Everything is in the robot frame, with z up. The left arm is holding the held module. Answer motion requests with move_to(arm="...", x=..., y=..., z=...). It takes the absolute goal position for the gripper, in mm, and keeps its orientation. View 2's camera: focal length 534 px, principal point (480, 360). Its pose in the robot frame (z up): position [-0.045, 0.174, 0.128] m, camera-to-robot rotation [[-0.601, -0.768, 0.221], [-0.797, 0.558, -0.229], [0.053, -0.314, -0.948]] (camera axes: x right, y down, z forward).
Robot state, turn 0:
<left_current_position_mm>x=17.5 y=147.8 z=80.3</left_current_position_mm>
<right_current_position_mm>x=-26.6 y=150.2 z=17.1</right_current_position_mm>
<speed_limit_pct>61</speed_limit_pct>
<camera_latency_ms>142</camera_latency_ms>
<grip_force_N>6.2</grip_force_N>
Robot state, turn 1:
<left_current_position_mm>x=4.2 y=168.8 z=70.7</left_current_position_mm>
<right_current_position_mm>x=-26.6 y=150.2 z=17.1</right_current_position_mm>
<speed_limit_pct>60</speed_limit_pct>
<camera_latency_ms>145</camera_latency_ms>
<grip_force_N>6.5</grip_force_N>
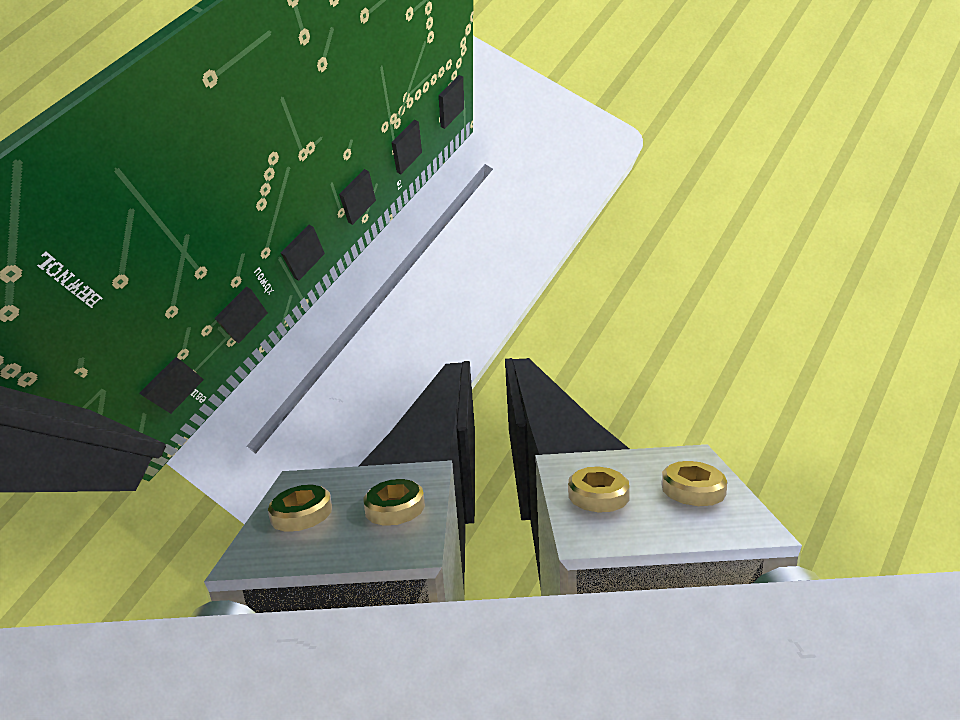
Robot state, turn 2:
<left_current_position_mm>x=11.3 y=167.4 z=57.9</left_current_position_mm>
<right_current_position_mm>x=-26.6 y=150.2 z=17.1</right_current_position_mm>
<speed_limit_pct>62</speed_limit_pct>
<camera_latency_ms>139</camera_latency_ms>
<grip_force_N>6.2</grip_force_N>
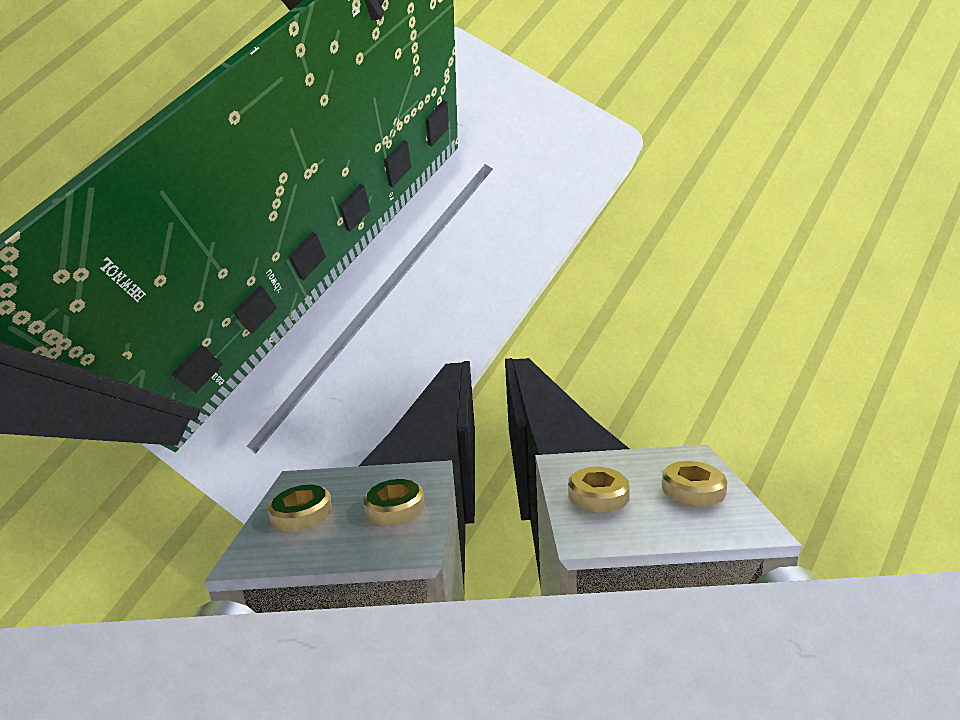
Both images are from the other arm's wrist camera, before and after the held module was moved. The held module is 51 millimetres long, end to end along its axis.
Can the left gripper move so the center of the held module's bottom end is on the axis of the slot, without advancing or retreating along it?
move_to(arm="left", x=8.7, y=158.8, z=57.9)
